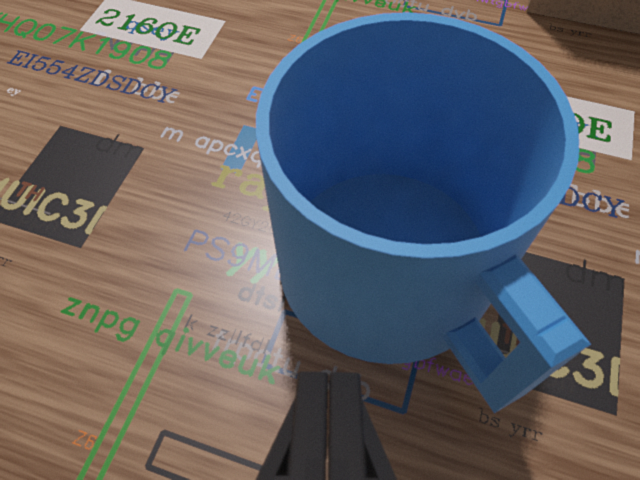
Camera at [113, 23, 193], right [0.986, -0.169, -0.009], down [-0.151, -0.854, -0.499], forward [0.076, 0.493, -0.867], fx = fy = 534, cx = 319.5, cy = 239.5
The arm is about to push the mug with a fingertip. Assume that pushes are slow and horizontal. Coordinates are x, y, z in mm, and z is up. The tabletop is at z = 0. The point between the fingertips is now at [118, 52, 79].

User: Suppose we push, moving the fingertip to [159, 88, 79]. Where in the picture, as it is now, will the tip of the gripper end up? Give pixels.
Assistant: [463, 221]

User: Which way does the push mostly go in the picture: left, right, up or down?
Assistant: up

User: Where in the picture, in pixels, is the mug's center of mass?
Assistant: [403, 225]

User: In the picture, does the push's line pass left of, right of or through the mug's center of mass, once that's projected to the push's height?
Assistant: Right of it

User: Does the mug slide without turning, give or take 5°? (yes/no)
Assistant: no

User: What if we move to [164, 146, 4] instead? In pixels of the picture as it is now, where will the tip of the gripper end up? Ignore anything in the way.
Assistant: [395, 197]

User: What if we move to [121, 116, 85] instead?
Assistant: [297, 139]
